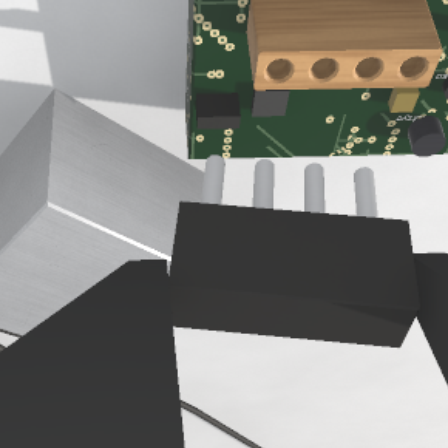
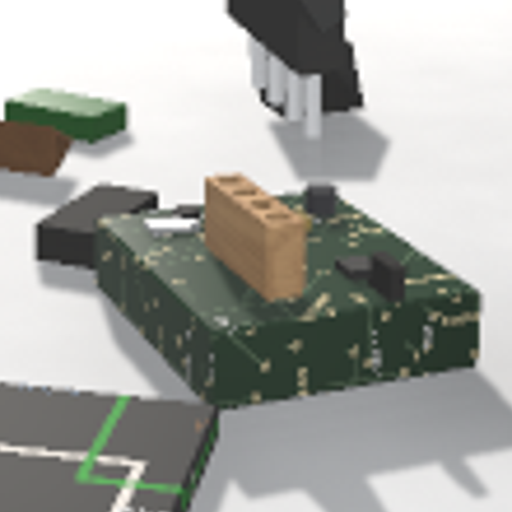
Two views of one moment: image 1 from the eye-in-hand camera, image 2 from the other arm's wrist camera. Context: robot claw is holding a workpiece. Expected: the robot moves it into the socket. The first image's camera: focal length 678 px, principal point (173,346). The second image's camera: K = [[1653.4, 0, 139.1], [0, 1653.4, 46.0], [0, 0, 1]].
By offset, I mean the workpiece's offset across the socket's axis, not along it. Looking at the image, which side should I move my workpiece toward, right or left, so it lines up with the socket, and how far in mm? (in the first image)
Right, 12 mm

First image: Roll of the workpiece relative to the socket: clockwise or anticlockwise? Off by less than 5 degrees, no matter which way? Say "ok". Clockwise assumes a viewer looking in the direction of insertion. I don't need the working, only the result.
ok

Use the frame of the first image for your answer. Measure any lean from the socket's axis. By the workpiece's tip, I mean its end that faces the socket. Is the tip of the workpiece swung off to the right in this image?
Yes.

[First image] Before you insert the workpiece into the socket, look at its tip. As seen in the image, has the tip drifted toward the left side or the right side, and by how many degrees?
The right side, 5 degrees

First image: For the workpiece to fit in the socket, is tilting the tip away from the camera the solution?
No

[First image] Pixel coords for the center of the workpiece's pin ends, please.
(289,168)

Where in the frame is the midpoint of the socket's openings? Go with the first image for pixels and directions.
(346,70)

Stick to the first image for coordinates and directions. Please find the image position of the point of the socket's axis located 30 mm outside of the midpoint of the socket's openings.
(376,201)

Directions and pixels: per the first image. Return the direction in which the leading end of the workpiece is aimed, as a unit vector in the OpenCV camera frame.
[0.11, -0.81, 0.58]

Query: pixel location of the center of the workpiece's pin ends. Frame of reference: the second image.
(285,108)

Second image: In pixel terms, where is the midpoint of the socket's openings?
(253,198)

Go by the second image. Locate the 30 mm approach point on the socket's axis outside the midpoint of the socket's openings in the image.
(255,55)

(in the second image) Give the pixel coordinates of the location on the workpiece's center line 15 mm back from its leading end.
(282,37)

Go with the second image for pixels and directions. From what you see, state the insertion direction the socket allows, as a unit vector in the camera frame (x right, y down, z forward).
[0.00, 0.97, 0.24]

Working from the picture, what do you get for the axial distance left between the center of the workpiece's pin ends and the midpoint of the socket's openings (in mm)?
22

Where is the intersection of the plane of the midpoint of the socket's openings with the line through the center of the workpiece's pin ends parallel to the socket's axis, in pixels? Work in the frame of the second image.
(283,217)

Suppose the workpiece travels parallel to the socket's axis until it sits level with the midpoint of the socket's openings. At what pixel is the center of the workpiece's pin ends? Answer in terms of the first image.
(274,74)

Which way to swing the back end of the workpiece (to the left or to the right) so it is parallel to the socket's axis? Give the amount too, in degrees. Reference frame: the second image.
3 degrees right

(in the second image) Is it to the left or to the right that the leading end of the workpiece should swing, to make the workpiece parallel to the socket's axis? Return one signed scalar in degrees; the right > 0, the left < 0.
-3
